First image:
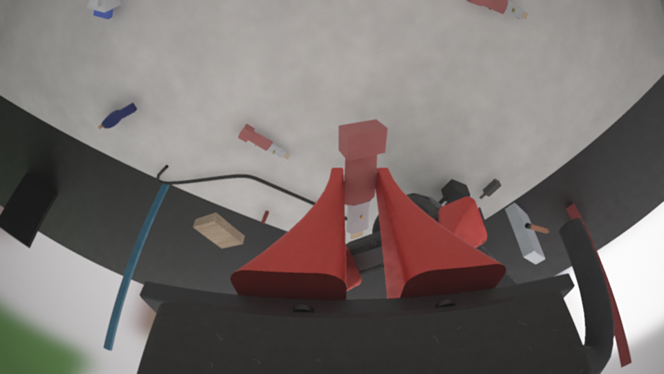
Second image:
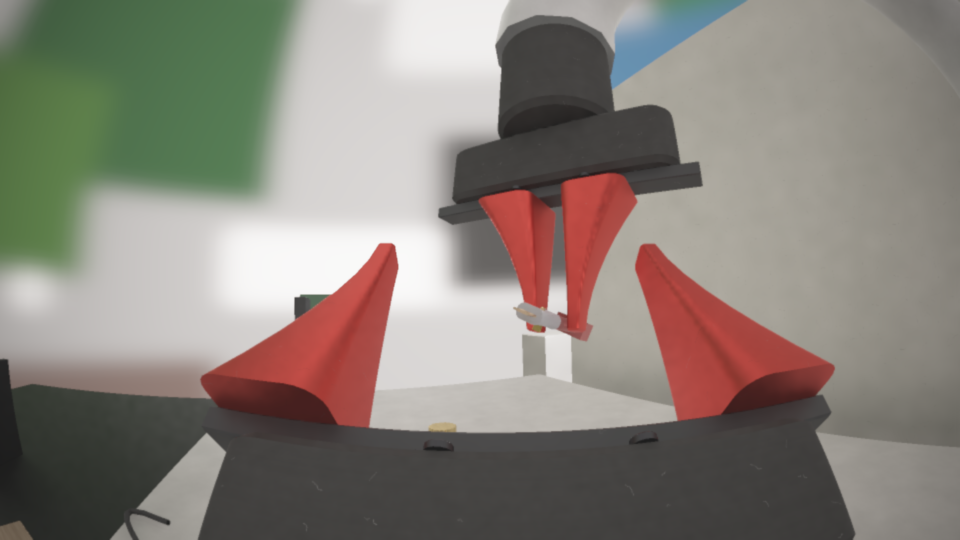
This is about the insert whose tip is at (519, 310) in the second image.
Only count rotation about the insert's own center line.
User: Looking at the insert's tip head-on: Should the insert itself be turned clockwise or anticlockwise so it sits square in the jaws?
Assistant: anticlockwise

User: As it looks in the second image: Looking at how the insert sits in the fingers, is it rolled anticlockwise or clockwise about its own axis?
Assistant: clockwise

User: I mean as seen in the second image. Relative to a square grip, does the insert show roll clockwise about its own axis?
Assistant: yes
